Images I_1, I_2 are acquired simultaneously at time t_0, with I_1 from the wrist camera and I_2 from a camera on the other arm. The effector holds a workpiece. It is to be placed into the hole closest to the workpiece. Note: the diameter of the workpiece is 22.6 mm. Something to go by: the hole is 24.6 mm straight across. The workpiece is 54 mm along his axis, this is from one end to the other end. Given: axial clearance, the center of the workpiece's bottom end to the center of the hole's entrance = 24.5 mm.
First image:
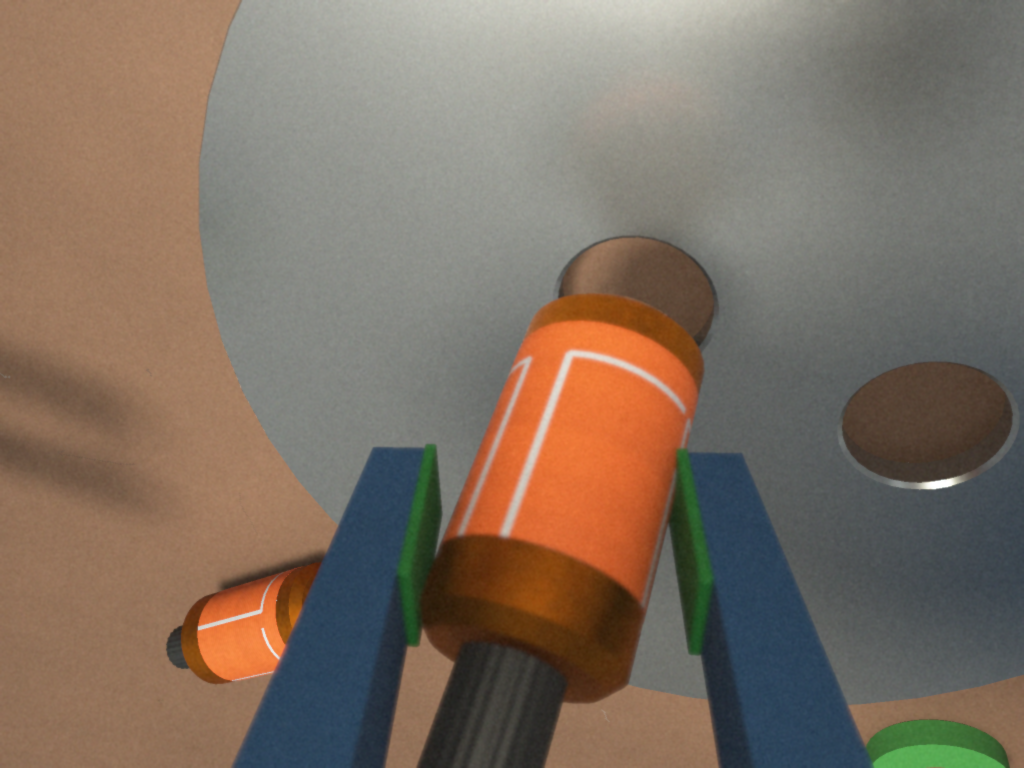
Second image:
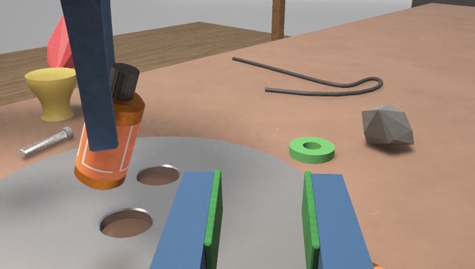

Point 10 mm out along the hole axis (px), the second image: (124, 203)
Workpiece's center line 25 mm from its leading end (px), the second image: (110, 130)

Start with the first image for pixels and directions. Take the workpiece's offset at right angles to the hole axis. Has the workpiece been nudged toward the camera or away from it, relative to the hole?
Toward it

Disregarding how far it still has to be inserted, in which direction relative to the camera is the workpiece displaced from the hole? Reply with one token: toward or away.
toward
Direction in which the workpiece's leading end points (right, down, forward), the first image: [0.31, -0.79, 0.53]

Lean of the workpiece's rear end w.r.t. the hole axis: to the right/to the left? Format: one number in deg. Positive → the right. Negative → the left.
-4

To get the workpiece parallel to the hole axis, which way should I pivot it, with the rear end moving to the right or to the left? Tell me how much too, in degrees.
4° right

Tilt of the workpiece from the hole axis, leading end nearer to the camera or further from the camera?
Nearer

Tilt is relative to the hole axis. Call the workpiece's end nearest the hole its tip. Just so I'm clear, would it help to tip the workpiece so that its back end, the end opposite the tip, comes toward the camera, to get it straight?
Yes
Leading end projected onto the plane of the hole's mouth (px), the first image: (637, 253)
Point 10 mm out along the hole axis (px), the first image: (626, 345)
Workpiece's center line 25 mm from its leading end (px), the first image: (562, 515)
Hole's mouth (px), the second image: (126, 222)
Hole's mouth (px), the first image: (633, 310)
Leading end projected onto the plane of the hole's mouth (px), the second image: (104, 224)
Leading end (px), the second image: (99, 177)
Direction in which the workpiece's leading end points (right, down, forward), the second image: [-0.32, 0.85, 0.41]
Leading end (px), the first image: (617, 343)
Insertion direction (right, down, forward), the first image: [0.22, -0.59, 0.77]

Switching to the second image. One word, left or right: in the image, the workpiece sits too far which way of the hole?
left
